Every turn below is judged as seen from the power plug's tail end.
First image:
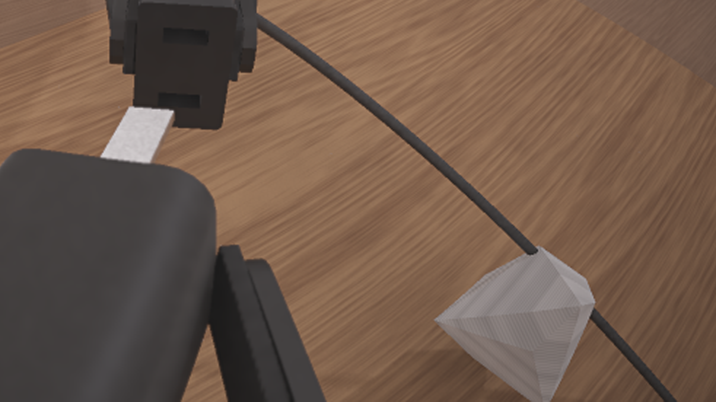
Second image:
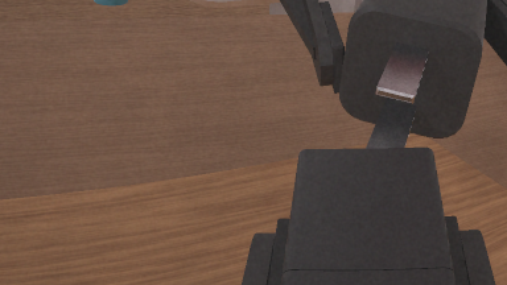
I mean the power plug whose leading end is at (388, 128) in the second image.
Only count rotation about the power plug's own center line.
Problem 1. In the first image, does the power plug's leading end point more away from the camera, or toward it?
Away
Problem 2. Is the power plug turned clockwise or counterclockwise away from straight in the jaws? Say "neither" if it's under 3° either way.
Counterclockwise
